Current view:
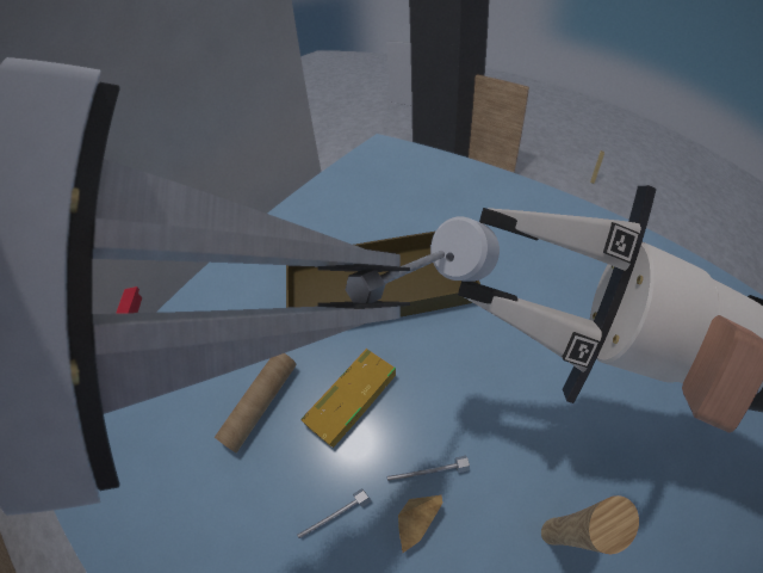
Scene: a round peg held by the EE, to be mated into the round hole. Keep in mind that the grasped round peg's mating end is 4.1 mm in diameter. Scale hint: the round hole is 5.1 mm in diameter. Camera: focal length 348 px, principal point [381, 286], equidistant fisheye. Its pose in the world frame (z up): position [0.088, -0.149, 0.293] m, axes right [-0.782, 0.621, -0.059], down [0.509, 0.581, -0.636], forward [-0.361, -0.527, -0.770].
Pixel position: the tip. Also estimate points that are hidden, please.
[441, 254]
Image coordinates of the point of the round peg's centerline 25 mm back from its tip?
[416, 264]
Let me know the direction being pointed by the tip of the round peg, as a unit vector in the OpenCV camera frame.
[0.61, -0.28, 0.74]
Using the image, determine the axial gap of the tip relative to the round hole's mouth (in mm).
1.8
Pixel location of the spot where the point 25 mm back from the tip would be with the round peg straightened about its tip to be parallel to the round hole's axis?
[414, 249]
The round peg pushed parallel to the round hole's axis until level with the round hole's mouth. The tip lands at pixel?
[443, 254]
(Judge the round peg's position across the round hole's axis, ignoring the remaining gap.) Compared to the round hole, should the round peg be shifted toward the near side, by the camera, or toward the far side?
Toward the near side, 3.9 mm.
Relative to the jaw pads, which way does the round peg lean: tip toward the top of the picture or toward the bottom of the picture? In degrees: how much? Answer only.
16.1 degrees up
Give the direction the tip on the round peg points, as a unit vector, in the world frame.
[-0.89, -0.17, -0.43]
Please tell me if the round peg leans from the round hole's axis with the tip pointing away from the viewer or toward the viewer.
Away
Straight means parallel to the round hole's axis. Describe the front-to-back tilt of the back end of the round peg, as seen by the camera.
Leaning toward the camera
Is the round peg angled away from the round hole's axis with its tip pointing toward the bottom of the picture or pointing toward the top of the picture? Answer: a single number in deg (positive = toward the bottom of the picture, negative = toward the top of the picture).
-15.7
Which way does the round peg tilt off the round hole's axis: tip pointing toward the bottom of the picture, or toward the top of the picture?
Up
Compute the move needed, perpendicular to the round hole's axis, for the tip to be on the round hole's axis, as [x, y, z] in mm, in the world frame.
[-0.5, 4.0, 0.6]
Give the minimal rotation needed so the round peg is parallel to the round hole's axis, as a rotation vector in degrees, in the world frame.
[6, -13, -8]
